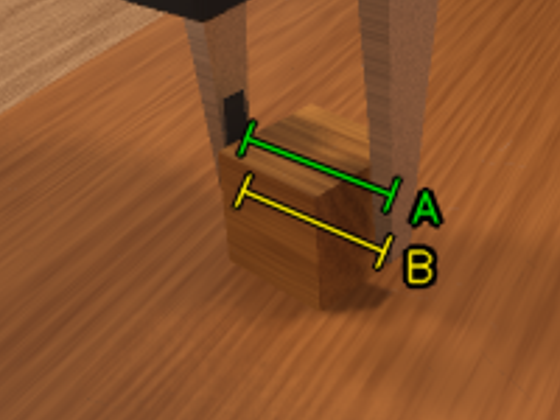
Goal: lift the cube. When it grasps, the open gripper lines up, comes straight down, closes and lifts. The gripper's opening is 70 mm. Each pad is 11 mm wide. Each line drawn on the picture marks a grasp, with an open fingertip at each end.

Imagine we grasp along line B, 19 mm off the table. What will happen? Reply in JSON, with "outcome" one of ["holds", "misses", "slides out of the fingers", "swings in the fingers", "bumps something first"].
{"outcome": "holds"}
